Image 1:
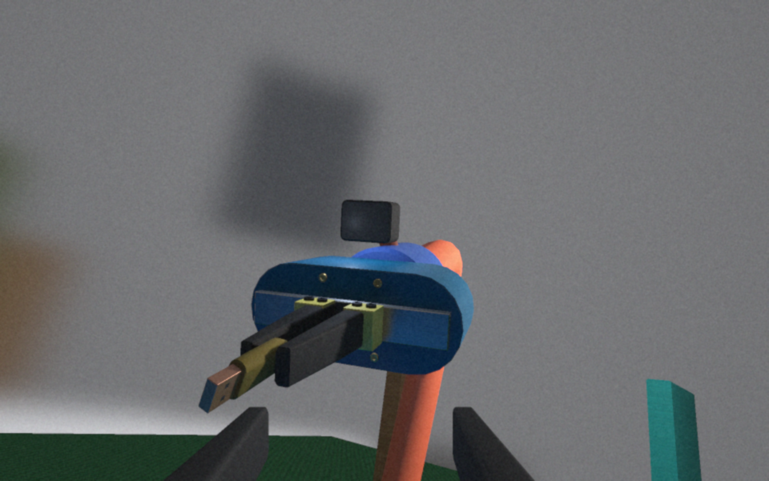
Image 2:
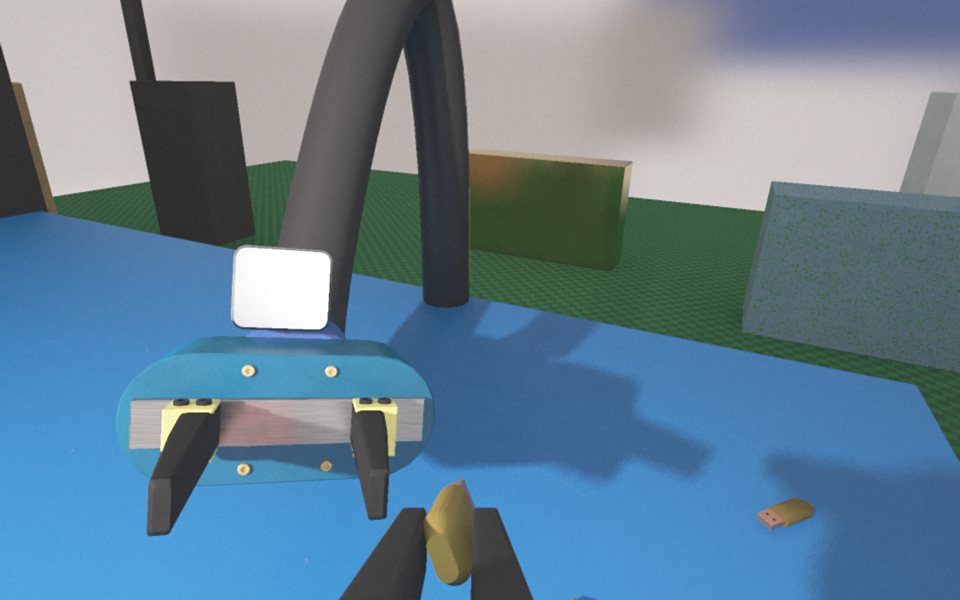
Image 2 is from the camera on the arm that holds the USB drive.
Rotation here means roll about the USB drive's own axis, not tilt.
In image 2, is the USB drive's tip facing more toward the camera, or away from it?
Away
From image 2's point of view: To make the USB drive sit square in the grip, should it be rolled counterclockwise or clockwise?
Clockwise
